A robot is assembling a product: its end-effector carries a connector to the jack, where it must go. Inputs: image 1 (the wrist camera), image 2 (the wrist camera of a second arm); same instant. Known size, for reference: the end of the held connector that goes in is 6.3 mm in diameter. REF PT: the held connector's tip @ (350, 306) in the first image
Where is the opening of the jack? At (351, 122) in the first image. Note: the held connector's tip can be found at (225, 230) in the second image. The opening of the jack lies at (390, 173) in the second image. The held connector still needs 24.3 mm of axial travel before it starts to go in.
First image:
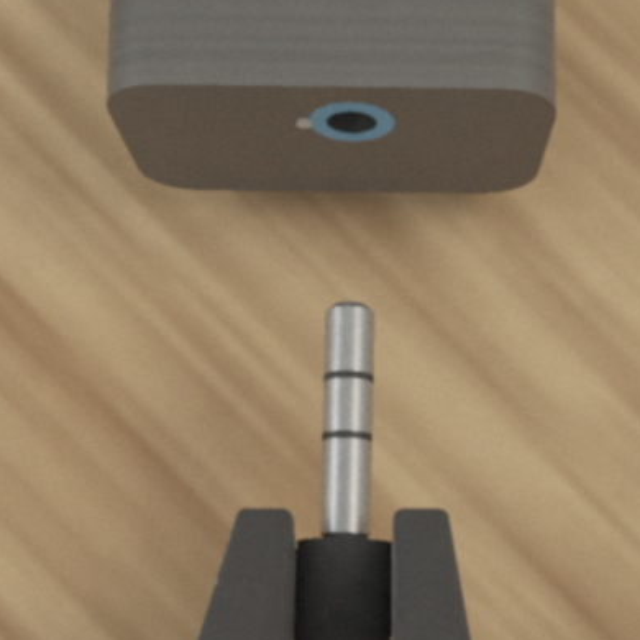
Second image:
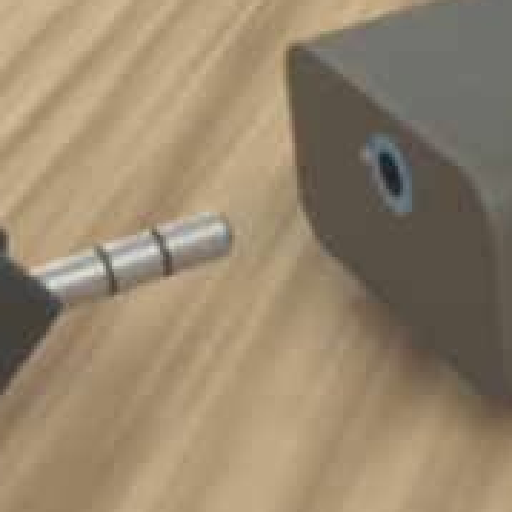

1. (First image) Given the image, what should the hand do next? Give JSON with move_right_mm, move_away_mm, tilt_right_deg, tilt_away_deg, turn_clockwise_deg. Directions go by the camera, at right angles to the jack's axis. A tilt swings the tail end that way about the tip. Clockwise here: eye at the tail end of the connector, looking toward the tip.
{"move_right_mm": 0.0, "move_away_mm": 0.0, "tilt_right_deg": 1, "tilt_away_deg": 0, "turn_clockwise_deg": 0}
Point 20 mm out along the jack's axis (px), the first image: (350, 273)
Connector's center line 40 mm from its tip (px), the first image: (343, 622)
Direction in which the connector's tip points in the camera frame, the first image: [0.02, -1.00, 0.09]
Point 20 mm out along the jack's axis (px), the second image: (255, 220)
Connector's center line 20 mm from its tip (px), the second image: (81, 279)
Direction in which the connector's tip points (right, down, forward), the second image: [0.91, -0.23, 0.35]
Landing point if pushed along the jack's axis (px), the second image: (390, 173)
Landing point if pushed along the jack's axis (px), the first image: (351, 122)
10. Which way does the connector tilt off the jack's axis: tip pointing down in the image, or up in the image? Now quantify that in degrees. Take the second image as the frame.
0°
